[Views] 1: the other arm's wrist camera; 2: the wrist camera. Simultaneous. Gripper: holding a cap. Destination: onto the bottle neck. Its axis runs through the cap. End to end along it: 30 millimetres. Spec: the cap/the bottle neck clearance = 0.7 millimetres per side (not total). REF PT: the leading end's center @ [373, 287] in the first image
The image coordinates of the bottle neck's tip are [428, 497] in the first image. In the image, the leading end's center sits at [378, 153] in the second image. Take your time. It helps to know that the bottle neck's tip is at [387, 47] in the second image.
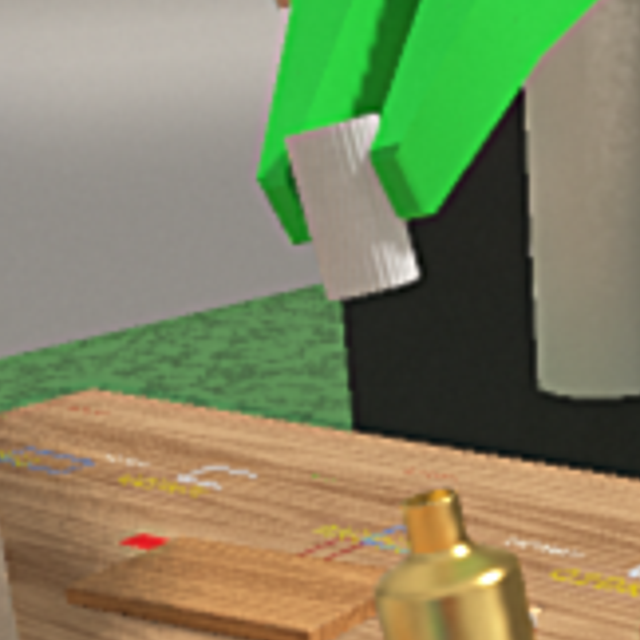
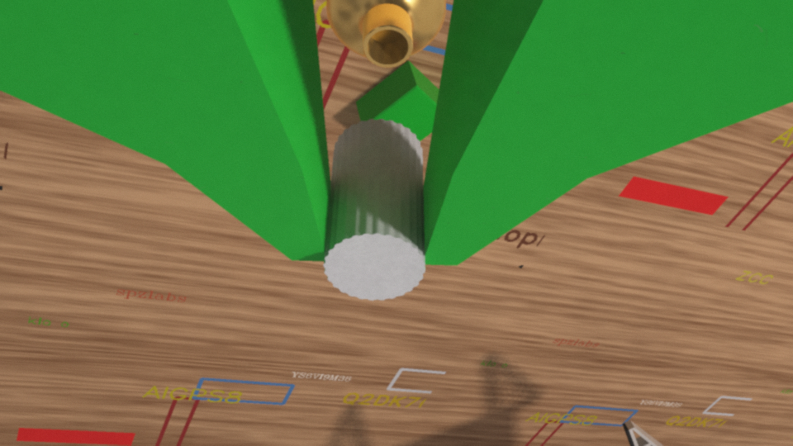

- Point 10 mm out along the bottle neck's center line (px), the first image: [417, 447]
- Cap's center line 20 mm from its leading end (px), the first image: [345, 181]
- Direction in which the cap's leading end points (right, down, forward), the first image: [0.24, 0.93, 0.28]
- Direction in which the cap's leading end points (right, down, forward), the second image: [0.00, -0.72, 0.69]
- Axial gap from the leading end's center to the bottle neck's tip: 40.8 mm
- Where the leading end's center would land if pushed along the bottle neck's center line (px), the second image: [375, 37]
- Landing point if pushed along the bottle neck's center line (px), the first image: [419, 495]
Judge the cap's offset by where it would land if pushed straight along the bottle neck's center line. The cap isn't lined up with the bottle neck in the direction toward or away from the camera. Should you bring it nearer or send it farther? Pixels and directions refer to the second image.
Farther
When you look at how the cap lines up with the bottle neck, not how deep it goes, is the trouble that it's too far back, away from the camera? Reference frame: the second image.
No
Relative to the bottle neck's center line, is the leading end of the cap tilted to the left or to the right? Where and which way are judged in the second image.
Right
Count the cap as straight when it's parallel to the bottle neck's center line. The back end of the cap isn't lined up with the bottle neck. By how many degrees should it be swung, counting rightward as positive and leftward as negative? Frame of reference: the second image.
+2°
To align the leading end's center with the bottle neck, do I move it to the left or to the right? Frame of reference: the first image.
Right
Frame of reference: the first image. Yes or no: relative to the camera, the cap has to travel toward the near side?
Yes
